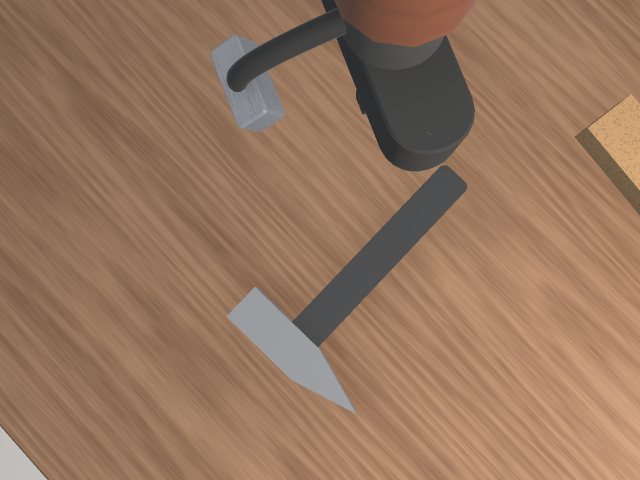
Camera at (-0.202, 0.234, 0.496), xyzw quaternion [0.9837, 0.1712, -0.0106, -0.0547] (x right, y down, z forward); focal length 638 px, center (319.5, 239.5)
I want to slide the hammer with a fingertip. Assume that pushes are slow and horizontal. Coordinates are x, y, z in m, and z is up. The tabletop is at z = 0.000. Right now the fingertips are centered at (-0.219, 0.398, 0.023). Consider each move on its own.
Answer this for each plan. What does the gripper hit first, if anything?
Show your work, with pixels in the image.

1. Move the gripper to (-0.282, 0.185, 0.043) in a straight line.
Path of the gripper's tip: (372, 100) to (190, 338)
Height above the table: 0.023 m to 0.043 m
Nothing is in the way.
Answer: Nothing

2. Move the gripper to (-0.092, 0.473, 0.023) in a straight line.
Path of the gripper's tip: (372, 100) to (561, 66)
Height above the table: 0.023 m to 0.023 m
Nothing is in the way.
Answer: Nothing

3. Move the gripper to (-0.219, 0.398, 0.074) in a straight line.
Path of the gripper's tip: (372, 100) to (378, 76)
Height above the table: 0.023 m to 0.074 m
Nothing is in the way.
Answer: Nothing
